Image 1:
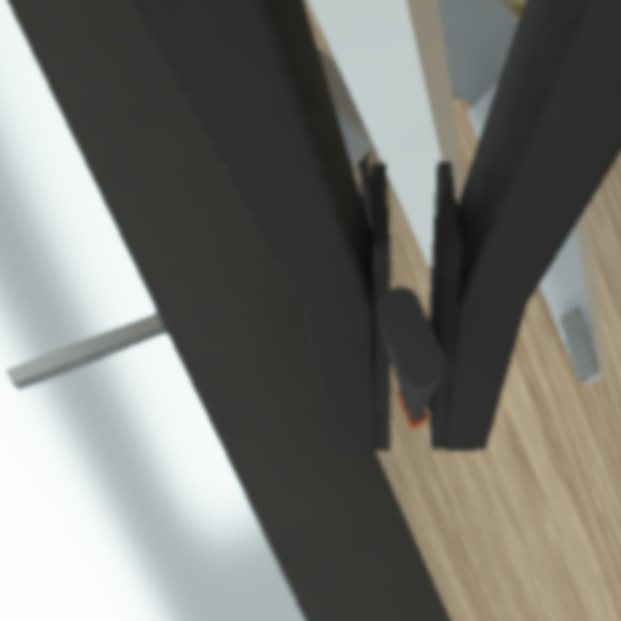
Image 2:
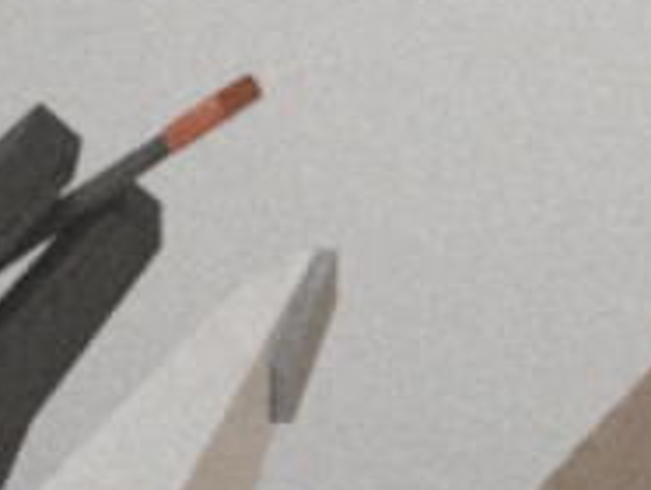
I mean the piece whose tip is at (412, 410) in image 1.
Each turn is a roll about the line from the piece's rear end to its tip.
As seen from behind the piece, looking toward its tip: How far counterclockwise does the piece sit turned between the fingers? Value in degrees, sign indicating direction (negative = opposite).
23
